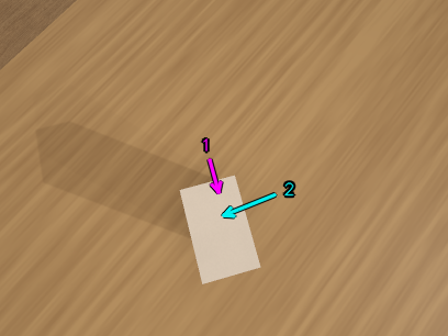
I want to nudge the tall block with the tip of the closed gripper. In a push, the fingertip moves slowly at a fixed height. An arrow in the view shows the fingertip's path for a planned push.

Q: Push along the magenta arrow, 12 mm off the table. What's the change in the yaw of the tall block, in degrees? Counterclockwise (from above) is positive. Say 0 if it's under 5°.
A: -15
